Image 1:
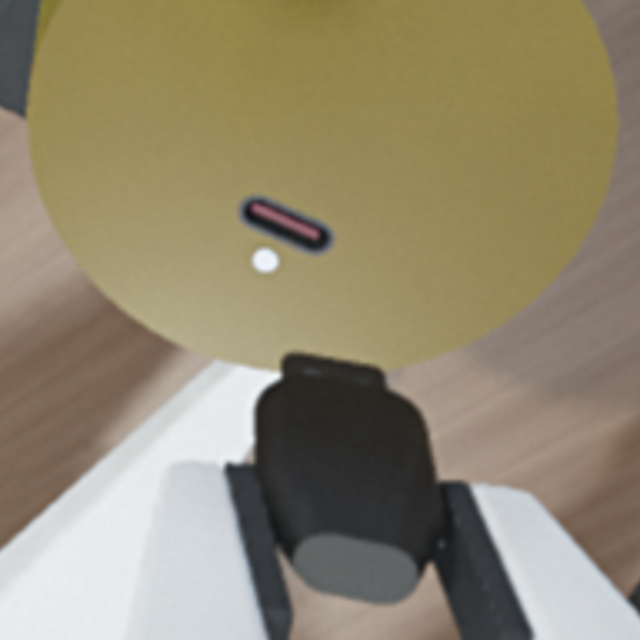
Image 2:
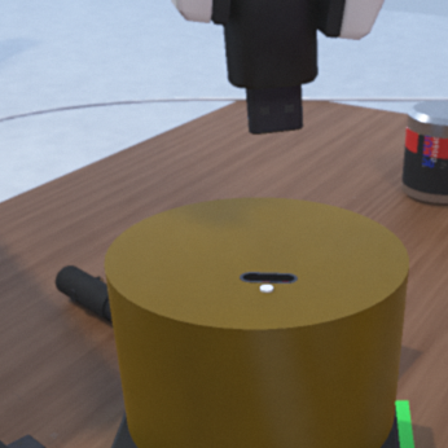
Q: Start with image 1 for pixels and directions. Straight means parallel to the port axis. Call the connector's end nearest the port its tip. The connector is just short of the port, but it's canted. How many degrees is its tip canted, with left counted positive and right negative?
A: -2°

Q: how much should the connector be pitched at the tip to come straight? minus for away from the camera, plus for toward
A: +2°

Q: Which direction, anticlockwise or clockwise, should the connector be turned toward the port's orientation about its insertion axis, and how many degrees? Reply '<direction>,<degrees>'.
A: clockwise,19

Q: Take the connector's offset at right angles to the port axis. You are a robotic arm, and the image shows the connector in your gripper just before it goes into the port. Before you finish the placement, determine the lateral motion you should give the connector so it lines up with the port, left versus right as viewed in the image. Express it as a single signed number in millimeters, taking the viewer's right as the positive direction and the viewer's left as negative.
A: -1.7 mm

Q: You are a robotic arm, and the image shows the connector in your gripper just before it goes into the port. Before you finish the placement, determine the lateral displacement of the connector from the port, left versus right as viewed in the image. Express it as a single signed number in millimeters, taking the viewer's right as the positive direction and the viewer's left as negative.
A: +1.7 mm
